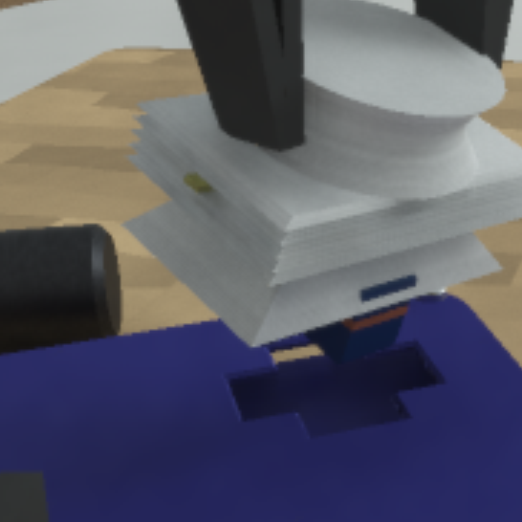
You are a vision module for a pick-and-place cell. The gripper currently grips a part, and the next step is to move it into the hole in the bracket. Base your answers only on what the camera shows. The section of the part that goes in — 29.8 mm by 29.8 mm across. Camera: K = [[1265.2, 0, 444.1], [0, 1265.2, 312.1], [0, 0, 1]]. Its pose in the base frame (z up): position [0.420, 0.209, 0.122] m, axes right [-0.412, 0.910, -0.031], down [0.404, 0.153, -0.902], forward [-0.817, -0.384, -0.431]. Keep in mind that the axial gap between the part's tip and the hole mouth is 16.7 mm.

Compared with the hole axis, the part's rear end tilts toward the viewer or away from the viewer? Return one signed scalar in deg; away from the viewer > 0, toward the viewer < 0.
-11
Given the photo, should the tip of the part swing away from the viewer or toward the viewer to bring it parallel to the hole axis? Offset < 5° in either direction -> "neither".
Toward
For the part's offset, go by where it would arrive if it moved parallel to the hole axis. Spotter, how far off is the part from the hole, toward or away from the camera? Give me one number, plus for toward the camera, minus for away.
+5.3 mm
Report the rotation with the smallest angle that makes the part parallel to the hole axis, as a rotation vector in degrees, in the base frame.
[21, 1, 0]
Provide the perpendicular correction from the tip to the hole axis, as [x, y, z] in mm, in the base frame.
[-6.3, 0.2, 0.0]
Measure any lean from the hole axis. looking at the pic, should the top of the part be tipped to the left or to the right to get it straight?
left
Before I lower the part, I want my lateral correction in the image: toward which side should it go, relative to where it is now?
The right.
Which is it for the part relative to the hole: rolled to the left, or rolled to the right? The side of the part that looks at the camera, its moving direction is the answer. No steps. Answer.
Right
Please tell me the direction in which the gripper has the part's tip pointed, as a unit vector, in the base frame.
[0.01, -0.36, -0.93]
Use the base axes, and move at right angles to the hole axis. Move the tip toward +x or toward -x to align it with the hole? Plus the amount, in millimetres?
6.3 mm -x
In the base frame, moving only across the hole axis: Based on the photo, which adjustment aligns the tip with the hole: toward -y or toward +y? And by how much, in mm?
0.2 mm +y
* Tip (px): (306, 305)
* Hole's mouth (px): (333, 378)
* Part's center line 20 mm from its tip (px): (337, 201)
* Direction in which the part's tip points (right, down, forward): [-0.30, 0.79, 0.53]
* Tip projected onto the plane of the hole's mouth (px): (314, 395)
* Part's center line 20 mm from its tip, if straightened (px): (296, 188)
